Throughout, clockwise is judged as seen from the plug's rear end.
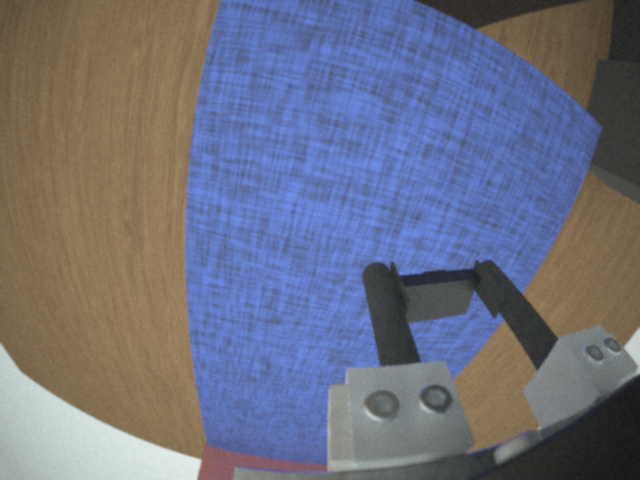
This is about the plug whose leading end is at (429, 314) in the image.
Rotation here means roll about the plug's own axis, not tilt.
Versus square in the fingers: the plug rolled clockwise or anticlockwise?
Anticlockwise

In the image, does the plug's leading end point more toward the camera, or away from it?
Away
